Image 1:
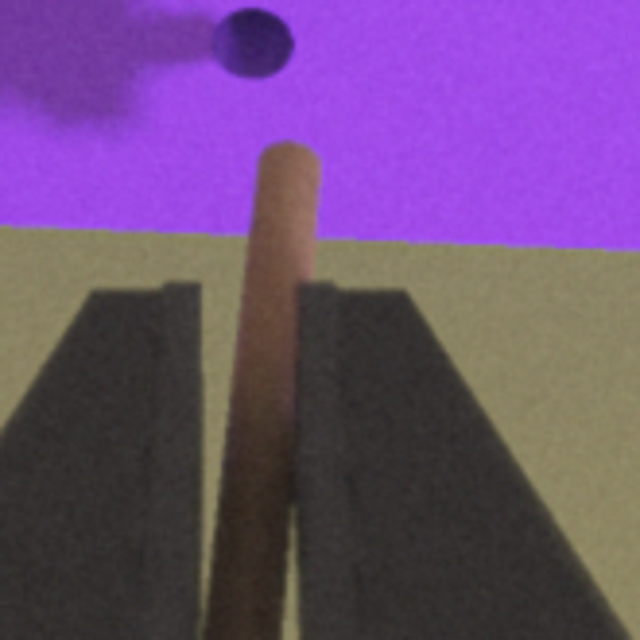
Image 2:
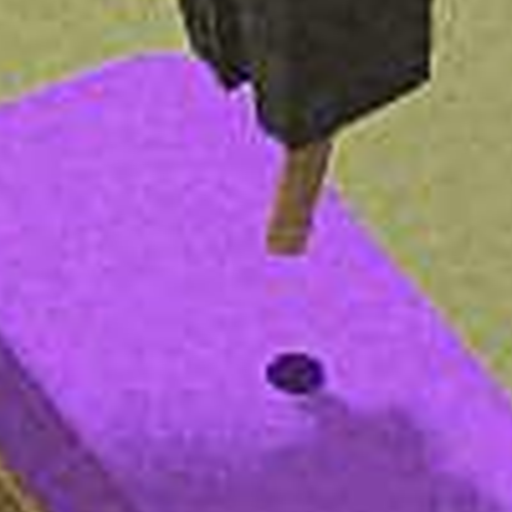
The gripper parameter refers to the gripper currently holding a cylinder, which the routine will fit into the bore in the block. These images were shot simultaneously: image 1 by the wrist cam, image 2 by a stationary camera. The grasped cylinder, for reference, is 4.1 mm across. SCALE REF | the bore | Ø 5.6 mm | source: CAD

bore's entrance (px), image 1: (252, 44)
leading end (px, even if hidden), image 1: (290, 159)
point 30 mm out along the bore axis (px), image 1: (231, 317)
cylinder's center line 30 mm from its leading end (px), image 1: (250, 550)
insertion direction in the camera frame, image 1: [0.04, -0.59, 0.80]
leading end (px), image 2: (284, 245)
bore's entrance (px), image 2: (296, 373)
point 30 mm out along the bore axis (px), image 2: (305, 132)
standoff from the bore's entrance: 14 mm
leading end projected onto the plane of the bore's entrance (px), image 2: (280, 354)
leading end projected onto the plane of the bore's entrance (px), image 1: (295, 45)

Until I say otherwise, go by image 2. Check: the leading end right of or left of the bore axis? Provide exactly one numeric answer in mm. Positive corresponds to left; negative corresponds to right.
2

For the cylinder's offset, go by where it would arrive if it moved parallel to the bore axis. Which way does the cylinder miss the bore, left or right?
left

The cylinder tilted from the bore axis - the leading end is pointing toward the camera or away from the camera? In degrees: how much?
toward, 3°

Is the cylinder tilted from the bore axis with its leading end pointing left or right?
left

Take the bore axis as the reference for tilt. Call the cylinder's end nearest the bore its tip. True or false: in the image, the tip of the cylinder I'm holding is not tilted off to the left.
False

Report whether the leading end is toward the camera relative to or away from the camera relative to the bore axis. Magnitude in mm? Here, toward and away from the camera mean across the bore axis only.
away, 2 mm

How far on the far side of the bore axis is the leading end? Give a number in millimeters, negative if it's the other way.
2

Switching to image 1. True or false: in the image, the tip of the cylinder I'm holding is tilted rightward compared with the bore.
True

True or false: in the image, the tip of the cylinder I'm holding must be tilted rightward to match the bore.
False
